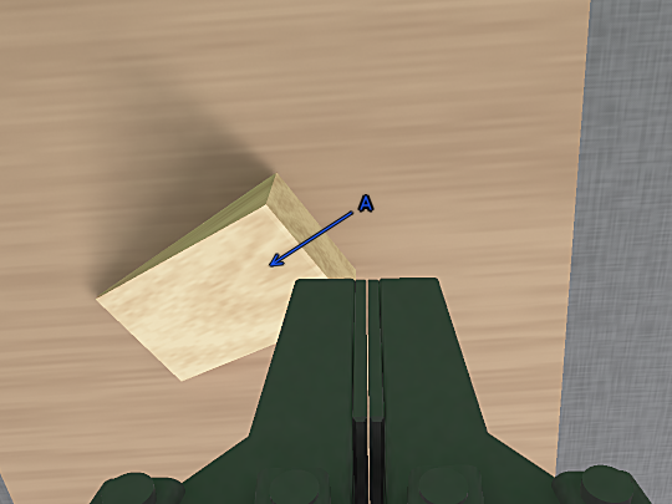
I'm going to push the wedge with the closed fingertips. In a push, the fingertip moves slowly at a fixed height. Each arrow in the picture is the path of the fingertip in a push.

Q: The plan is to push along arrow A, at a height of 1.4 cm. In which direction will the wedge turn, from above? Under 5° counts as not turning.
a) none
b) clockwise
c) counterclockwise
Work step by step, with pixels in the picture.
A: The push goes from (351, 212) to (271, 264).
In the picture, it goes mostly left.
The center of mass is at (246, 279). Projected to the push's height, it's at (245, 284).
The push's line passes through the center of mass.
Pushing left, through the center of mass, slides it with almost no turn.
Answer: a
